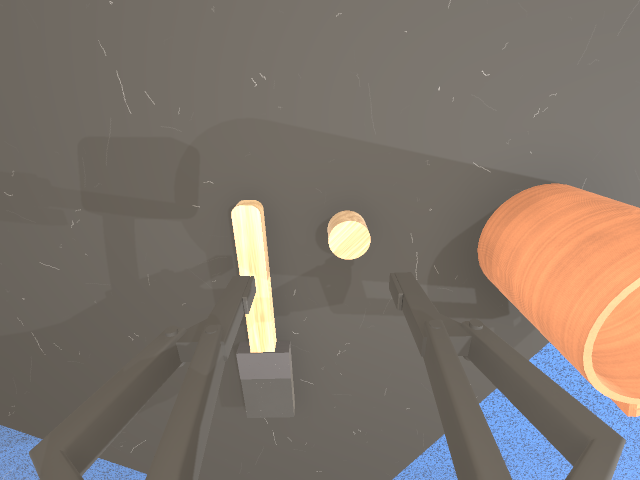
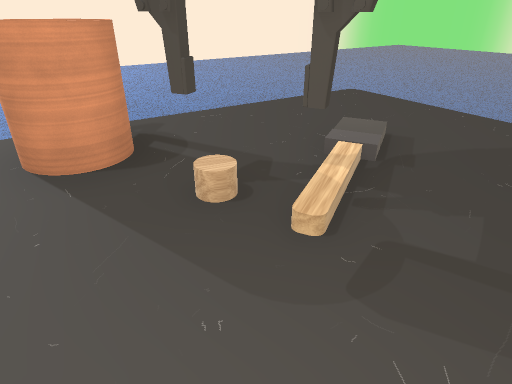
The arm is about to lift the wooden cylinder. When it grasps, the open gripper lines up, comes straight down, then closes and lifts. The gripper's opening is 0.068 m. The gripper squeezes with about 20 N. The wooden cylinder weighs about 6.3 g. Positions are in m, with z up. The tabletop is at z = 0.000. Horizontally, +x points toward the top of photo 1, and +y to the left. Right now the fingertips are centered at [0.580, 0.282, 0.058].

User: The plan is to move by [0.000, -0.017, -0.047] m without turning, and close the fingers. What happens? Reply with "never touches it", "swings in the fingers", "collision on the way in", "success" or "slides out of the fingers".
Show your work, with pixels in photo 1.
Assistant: Open fingertips: [295, 245] and [400, 243]
Their height above the table: 0.011 m
Way in: clear.
The fingers overlap it by 0.009 m from their tips.
Width at the pads: 0.024 m
Once gripped, the pads press on it about 10° from head-on.
Weight: about 6.3 g
Center of mass: [348, 234], 0.007 m horizontally from the middle of where it's gripped
The pads can hold that.
Answer: success

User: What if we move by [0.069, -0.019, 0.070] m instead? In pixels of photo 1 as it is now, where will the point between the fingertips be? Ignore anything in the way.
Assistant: [414, 176]
